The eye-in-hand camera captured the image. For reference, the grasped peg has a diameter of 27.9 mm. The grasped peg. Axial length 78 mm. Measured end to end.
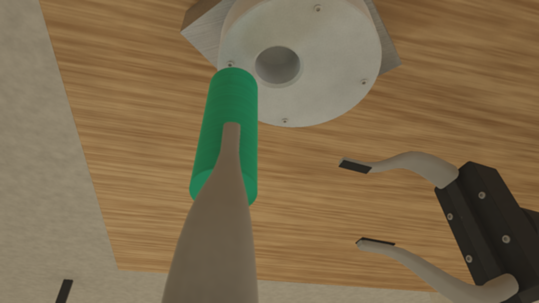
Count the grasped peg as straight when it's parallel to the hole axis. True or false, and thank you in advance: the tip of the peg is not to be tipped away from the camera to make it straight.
True
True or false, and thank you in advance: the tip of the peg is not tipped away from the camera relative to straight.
False
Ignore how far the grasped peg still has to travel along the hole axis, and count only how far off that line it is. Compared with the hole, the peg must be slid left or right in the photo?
Right
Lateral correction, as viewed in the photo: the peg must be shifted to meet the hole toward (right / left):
Right
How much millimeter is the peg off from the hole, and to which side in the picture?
25.8 mm to the left
